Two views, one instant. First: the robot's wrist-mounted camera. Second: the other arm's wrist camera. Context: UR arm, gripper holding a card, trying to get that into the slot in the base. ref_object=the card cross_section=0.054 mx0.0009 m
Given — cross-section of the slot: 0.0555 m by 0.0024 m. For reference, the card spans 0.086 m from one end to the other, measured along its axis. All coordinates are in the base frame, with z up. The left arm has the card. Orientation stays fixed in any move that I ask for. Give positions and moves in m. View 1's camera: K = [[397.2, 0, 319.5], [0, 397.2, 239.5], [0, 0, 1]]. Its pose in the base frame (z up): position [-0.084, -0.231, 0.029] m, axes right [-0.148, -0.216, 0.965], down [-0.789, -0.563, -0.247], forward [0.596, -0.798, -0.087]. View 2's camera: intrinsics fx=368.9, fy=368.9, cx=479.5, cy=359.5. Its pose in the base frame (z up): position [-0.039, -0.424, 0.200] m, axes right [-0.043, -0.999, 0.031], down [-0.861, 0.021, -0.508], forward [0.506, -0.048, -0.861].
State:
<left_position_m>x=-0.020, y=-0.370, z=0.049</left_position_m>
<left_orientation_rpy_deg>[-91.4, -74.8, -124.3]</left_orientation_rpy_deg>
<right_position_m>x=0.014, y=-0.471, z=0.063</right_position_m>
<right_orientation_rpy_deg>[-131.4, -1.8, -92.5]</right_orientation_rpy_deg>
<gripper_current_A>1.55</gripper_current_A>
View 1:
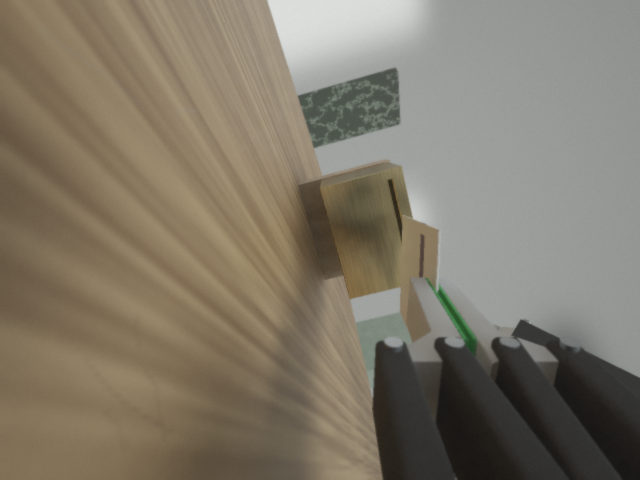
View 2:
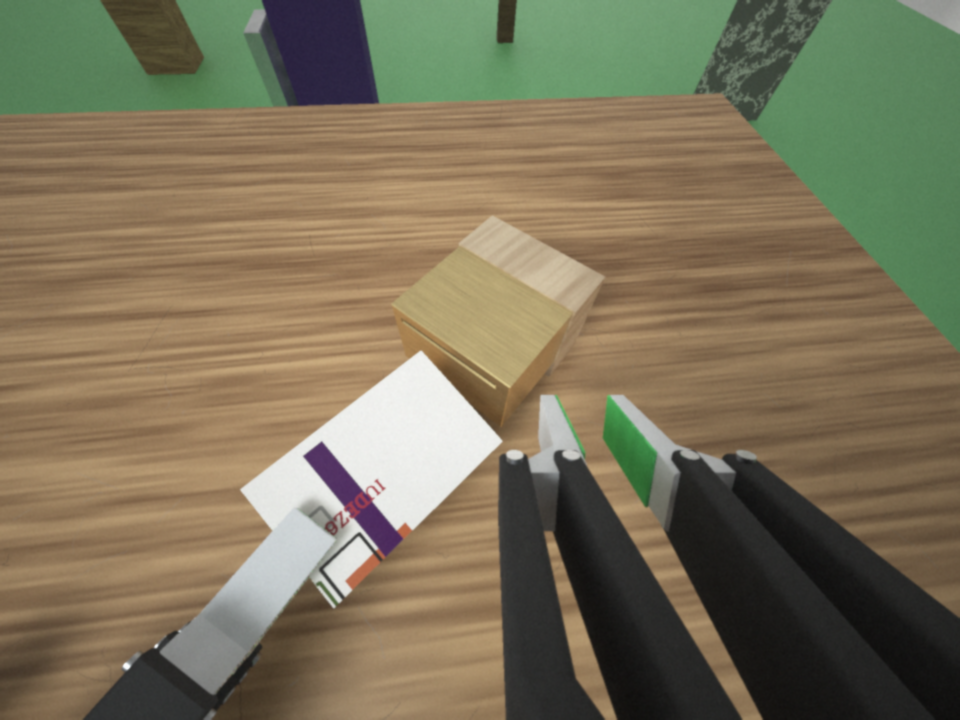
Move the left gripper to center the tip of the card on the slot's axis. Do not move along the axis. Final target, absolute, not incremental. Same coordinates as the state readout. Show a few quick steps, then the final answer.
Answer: Now at x=-0.020, y=-0.370, z=0.049
Move by x=0.012, y=0.013, z=0.005
x: -0.020 + 0.012 = -0.008
y: -0.370 + 0.013 = -0.357
z: 0.049 + 0.005 = 0.054
So: x=-0.008, y=-0.357, z=0.054
